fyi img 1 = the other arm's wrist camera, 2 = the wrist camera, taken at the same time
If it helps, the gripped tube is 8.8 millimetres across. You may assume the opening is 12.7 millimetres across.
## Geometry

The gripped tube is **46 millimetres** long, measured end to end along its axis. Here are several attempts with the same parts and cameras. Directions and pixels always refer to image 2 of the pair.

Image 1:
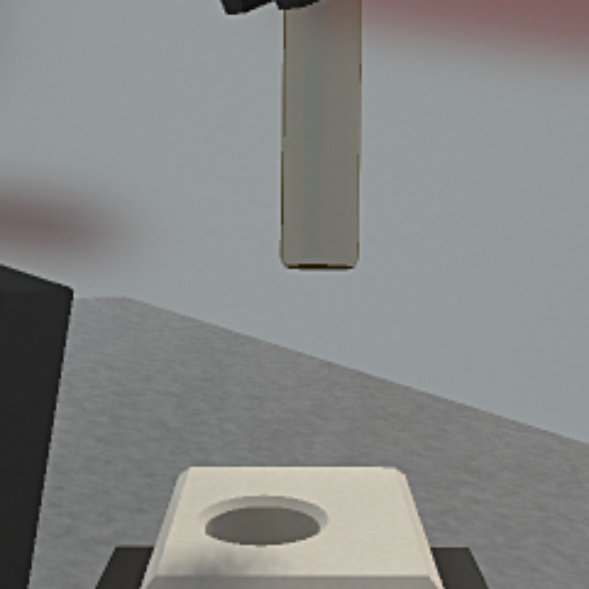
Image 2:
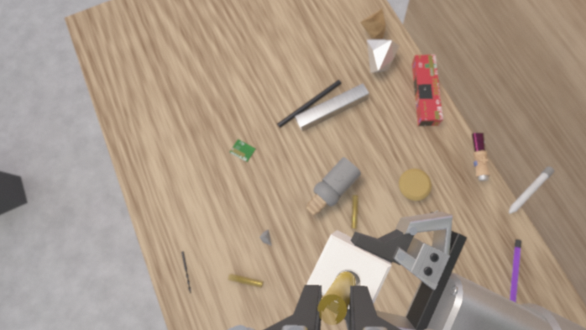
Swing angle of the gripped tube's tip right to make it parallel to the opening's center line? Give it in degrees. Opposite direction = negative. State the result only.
-2
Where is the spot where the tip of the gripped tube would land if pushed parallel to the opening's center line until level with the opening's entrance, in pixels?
(349, 270)
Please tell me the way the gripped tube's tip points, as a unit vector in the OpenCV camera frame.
[0.09, 0.16, 0.98]

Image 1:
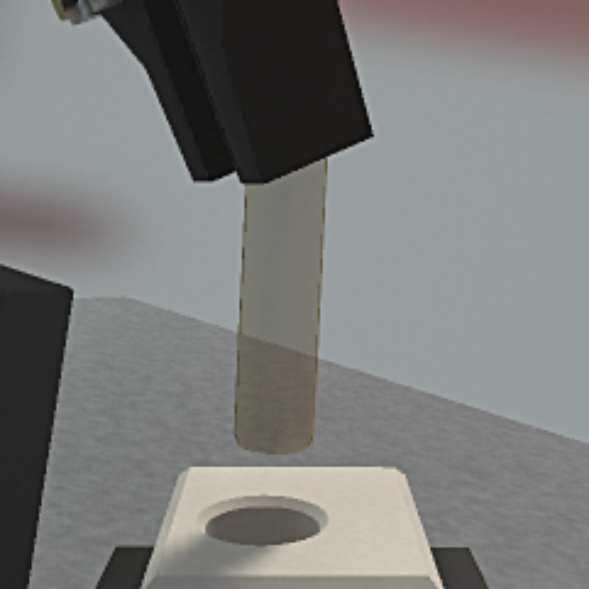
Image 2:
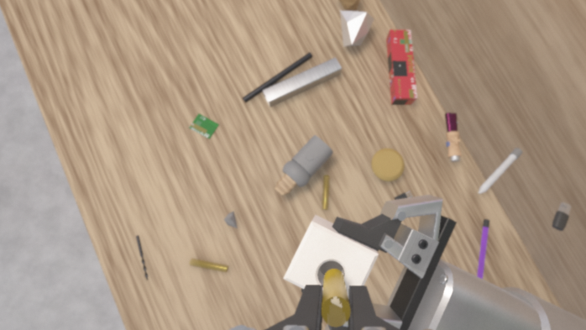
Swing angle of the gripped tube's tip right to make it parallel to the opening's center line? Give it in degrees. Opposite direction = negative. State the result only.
0
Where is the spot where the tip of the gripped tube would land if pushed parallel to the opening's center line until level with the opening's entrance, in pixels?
(333, 273)
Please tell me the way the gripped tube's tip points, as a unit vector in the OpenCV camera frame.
[-0.04, 0.13, 0.99]

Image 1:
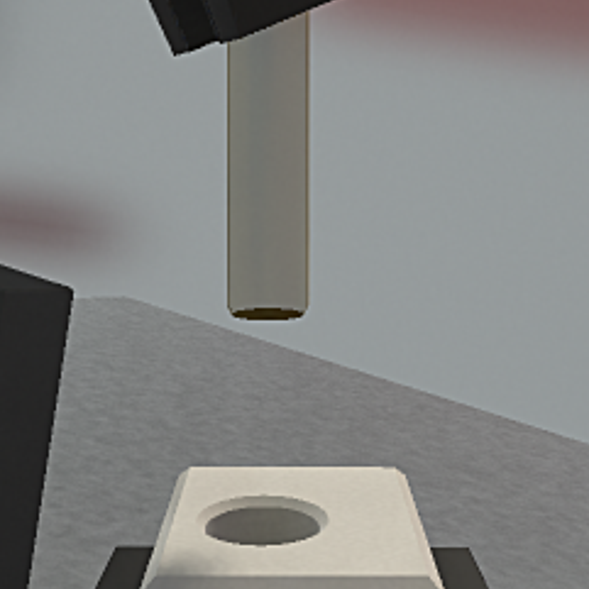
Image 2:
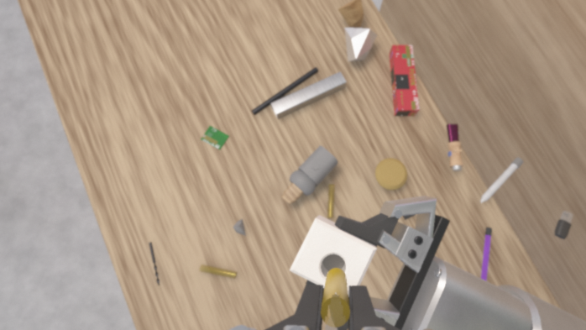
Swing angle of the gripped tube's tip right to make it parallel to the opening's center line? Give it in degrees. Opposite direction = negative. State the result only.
0
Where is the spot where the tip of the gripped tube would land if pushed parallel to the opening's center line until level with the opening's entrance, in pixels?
(336, 267)
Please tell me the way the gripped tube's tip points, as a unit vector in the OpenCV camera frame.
[-0.02, 0.12, 0.99]
